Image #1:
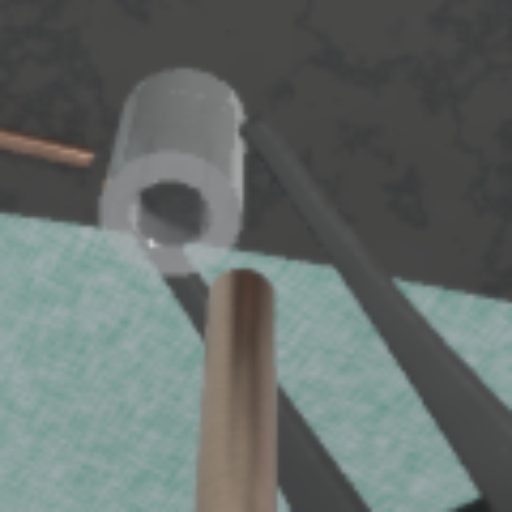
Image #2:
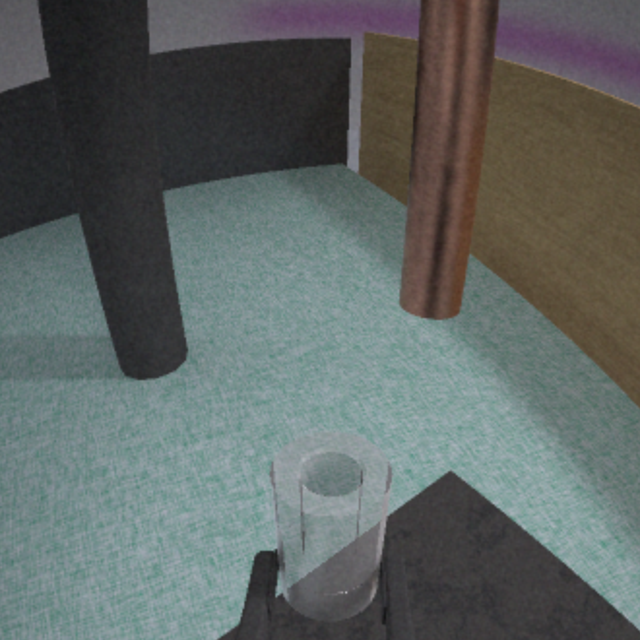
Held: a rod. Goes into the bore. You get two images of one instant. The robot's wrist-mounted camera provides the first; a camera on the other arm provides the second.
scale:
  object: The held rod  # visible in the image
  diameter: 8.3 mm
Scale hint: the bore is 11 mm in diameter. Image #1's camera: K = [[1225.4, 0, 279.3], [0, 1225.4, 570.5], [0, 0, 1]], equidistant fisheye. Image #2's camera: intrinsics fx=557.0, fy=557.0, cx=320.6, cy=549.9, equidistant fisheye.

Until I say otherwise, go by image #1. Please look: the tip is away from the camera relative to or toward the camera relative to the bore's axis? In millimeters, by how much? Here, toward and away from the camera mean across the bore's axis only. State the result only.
7.4 mm toward
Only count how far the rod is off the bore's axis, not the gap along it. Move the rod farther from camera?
Yes
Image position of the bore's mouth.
(170, 215)
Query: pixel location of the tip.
(241, 296)
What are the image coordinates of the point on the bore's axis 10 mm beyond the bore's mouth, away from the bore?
(165, 248)
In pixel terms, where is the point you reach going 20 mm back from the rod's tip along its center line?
(238, 393)
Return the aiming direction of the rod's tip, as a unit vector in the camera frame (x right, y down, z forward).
[-0.01, -0.71, 0.71]
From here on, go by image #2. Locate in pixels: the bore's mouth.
(331, 470)
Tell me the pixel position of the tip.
(429, 304)
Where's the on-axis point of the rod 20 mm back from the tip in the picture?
(446, 162)
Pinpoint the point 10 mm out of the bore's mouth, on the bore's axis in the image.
(331, 426)
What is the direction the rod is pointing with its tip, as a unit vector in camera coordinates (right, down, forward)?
[0.00, 0.61, 0.79]
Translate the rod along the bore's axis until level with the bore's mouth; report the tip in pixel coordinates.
(405, 477)
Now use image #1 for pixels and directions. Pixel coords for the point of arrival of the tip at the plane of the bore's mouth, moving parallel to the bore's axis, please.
(245, 177)
